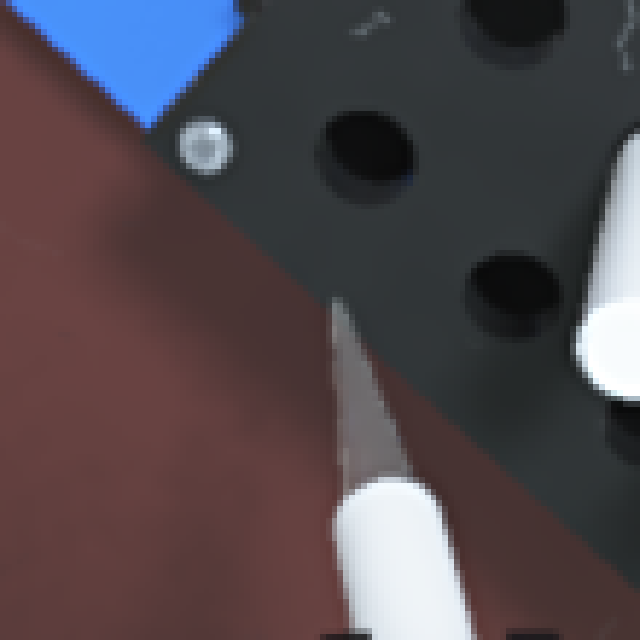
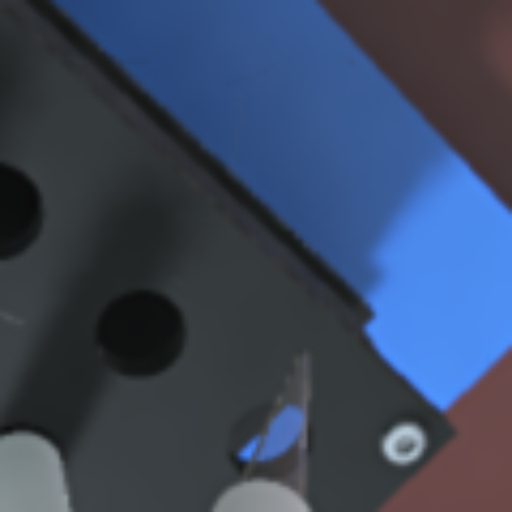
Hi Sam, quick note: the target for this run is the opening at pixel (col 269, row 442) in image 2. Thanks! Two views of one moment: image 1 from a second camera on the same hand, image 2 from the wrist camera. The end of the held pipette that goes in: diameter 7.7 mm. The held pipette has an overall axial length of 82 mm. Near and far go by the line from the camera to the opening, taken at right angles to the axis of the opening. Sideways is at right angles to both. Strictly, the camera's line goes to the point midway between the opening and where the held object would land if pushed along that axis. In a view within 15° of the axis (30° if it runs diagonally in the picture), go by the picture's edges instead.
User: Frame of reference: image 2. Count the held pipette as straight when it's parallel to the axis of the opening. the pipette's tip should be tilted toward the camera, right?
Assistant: yes

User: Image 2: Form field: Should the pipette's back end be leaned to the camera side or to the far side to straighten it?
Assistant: The back end should be leaned 9° to the far side.

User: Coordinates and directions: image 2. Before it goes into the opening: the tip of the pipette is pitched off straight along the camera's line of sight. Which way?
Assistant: Away from the lens

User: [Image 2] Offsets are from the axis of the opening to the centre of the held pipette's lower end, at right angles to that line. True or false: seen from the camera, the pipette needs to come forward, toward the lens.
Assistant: False

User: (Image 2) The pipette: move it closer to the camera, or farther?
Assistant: Farther

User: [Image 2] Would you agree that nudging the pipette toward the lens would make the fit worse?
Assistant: Yes

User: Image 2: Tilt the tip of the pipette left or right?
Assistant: Left

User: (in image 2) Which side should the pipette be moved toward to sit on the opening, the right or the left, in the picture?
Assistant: left

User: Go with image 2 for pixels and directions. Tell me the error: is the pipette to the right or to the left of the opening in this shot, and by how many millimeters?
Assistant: To the right, 8.5 millimeters

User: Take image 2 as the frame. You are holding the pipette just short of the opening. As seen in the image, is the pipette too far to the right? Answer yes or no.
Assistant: Yes
